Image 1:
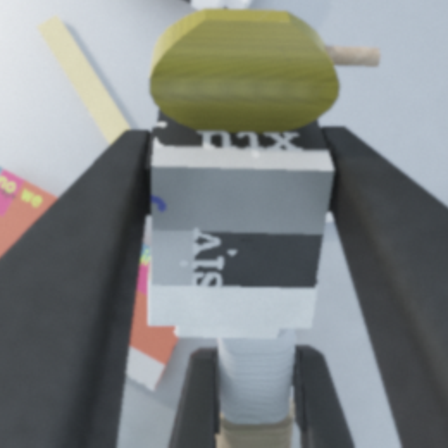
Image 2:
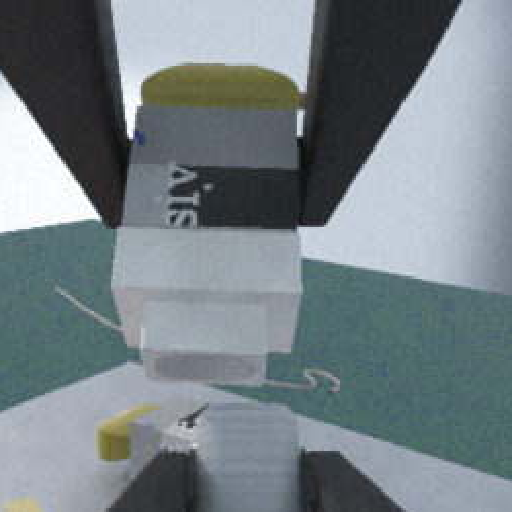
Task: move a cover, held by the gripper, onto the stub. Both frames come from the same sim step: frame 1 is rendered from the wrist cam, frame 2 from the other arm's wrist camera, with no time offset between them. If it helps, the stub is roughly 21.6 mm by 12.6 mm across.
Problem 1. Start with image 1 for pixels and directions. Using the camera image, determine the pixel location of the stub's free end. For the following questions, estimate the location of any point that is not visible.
[257, 324]
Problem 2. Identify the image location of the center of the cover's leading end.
[225, 310]
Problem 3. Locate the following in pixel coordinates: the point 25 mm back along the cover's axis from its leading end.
[230, 239]
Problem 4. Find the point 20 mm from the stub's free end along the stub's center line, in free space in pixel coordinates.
[259, 272]
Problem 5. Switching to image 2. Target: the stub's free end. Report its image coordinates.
[246, 410]
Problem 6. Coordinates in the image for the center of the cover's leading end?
[204, 369]
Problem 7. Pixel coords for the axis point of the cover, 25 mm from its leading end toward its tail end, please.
[210, 269]
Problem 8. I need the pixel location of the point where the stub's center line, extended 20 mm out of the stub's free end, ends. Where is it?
[244, 324]
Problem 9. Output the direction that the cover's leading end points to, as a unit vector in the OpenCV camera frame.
[-0.04, 0.89, -0.45]
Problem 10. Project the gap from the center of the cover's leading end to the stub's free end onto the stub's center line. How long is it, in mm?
8.6 mm
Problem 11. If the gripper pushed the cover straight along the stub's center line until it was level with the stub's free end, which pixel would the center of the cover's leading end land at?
[204, 407]
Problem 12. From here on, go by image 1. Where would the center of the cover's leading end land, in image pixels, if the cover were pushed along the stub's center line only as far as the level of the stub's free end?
[225, 331]
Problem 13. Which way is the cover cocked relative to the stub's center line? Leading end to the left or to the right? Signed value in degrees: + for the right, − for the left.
-2.8
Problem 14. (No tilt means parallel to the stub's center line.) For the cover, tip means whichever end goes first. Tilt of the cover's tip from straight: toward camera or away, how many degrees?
Toward, 2.3°
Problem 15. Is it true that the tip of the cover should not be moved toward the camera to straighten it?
Yes
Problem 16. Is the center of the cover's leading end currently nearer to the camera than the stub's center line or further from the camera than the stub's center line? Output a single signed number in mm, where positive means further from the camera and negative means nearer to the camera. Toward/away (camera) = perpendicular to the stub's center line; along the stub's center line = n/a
-2.9
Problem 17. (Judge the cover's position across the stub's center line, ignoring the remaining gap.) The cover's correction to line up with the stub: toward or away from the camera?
Away
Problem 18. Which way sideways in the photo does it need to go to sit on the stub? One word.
right
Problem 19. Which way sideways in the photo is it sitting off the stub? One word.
left
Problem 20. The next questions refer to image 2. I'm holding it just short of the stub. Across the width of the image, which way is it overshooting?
To the left.
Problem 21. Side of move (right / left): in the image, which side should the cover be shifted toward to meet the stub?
Right
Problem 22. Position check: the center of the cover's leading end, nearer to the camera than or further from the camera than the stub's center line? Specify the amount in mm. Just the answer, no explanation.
2.3 mm nearer
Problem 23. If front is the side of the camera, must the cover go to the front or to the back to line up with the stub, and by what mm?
To the back, 2.3 mm.
